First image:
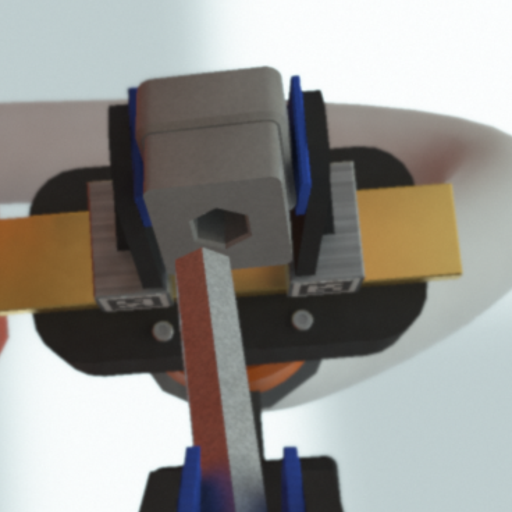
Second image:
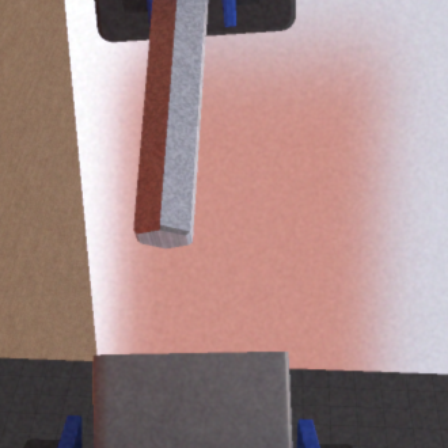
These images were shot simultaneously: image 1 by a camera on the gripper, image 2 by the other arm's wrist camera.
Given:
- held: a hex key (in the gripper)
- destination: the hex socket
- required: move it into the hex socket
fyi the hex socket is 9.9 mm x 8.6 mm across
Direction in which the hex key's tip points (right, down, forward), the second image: [-0.06, 0.94, -0.33]
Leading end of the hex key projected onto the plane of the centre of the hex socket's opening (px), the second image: (165,368)
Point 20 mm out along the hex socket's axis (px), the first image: (224,331)

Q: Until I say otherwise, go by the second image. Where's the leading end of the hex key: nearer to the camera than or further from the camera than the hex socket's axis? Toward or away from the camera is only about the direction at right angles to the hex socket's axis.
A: Further

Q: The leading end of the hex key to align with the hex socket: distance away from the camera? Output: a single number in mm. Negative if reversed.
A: -13.7
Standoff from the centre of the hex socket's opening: 17.5 mm

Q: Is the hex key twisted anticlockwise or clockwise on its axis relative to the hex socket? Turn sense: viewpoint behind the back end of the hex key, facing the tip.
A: Clockwise
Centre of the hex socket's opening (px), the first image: (221,228)
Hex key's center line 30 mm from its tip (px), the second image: (177,46)

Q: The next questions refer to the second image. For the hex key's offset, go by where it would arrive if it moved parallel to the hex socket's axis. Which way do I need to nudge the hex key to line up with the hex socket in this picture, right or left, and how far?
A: Right, 2.4 mm

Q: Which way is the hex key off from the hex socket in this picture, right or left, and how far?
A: Left, 2.4 mm
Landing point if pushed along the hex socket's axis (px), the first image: (200,175)

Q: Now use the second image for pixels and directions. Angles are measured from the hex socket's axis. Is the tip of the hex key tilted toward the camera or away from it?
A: toward

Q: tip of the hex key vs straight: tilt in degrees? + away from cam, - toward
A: -9°
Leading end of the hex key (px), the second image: (163,239)
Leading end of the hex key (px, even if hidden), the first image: (201,266)
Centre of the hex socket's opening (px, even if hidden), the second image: (184,360)
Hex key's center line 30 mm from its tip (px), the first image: (222,433)
